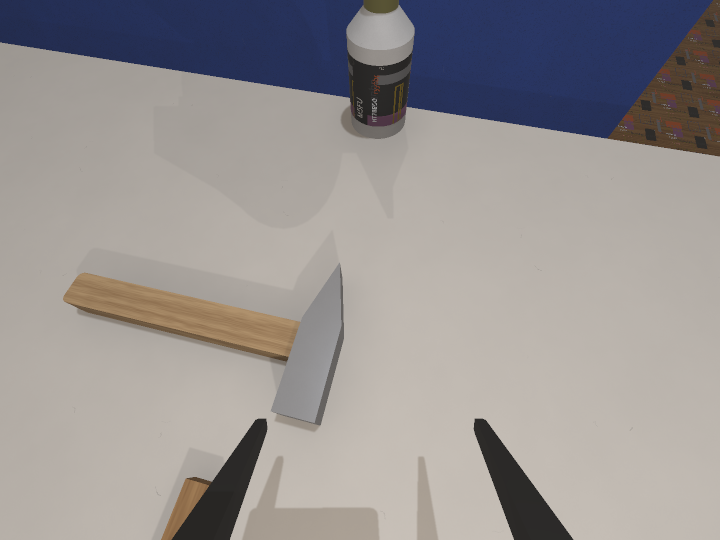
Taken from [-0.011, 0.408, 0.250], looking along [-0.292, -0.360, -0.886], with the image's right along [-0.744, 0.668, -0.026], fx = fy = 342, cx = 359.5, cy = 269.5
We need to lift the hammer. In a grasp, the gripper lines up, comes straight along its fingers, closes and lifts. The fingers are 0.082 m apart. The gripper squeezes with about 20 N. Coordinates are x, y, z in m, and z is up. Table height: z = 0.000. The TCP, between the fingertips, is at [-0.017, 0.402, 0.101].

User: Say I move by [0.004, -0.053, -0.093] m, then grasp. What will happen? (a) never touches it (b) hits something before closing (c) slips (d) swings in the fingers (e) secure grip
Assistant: e
